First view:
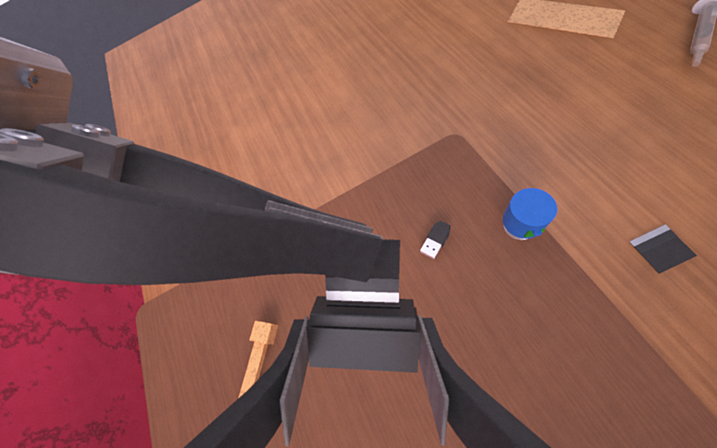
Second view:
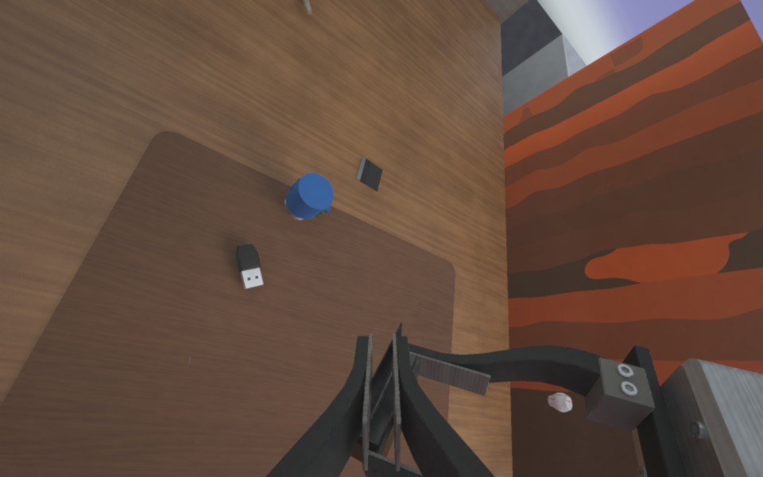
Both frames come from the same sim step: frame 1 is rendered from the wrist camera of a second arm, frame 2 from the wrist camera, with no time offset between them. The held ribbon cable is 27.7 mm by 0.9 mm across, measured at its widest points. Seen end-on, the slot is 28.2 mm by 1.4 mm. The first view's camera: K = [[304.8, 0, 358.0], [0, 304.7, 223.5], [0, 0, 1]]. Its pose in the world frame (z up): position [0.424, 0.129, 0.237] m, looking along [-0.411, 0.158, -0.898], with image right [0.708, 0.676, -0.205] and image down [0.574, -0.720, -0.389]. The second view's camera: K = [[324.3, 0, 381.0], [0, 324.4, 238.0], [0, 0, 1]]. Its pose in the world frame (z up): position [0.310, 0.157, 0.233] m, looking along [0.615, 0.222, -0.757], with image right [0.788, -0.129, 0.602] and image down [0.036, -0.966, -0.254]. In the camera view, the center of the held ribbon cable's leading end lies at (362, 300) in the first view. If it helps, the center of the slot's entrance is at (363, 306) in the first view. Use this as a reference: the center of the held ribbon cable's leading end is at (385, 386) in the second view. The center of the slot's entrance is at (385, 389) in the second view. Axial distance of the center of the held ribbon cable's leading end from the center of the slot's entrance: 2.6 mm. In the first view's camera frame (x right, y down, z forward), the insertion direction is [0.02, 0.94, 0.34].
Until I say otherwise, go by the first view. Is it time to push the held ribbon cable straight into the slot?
Yes. It's lined up and straight, so push it straight in.
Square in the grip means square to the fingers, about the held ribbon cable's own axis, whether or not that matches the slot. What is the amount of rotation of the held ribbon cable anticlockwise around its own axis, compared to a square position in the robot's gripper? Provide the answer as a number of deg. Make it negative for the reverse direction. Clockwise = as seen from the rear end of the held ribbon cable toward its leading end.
-25
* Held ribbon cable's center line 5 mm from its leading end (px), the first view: (362, 289)
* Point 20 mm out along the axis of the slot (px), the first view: (362, 259)
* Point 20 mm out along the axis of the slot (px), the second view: (386, 363)
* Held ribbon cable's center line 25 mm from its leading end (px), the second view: (386, 352)
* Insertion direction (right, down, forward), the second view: [0.00, 0.77, 0.63]
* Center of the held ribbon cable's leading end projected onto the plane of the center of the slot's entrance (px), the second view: (385, 389)
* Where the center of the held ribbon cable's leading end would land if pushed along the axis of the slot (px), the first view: (362, 306)
